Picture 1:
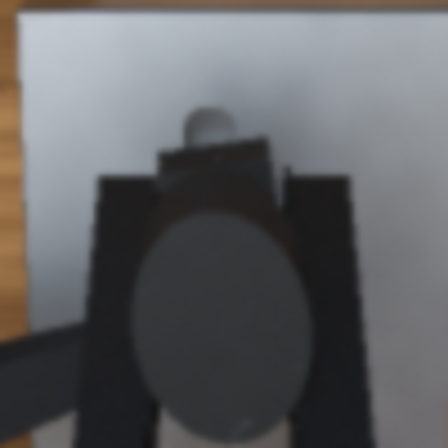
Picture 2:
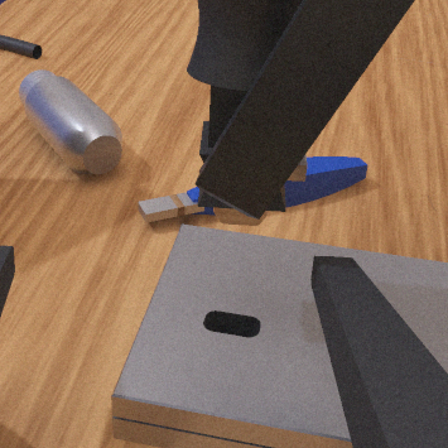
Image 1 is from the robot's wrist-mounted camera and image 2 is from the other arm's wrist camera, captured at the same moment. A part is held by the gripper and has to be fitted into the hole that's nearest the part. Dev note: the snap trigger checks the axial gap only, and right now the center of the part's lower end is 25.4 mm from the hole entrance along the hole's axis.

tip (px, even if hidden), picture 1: (222, 198)
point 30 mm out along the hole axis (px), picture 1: (207, 209)
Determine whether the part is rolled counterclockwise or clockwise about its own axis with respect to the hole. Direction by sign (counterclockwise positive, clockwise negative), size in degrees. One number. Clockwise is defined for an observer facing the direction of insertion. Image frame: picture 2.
8
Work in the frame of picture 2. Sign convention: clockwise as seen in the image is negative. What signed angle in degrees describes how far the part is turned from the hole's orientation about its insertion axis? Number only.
8
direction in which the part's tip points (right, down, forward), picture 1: [0.00, -0.29, 0.96]
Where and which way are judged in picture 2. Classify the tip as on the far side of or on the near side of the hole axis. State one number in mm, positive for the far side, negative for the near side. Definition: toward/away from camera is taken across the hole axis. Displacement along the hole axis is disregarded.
2
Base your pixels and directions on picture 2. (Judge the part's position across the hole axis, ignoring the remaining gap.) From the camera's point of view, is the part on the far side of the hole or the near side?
The far side
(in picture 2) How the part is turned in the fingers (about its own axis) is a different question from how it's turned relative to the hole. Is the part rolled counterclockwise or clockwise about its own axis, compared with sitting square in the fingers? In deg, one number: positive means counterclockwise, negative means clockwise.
8
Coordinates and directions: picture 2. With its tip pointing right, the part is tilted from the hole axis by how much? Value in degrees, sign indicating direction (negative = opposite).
0
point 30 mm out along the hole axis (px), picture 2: (240, 203)
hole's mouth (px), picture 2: (232, 323)
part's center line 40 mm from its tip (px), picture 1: (222, 305)
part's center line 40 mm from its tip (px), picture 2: (255, 15)
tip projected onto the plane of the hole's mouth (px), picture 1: (222, 150)
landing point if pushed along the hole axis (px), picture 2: (232, 318)
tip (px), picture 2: (240, 219)
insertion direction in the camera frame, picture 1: [0.00, -0.29, 0.96]
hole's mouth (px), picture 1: (209, 152)
